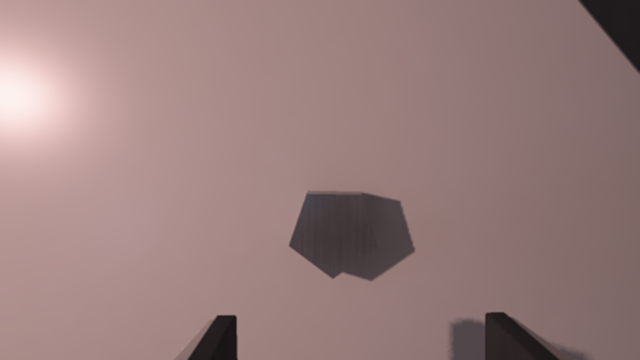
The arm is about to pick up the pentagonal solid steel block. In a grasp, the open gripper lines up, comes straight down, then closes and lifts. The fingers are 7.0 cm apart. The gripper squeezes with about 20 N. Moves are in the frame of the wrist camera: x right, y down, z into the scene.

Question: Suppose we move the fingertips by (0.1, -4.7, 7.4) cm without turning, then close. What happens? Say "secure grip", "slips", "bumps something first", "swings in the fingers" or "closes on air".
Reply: secure grip

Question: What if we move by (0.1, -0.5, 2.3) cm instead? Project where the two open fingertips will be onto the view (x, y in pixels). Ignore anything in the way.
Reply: (254, 311) and (464, 309)

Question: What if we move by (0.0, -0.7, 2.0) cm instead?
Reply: (248, 307) and (462, 305)
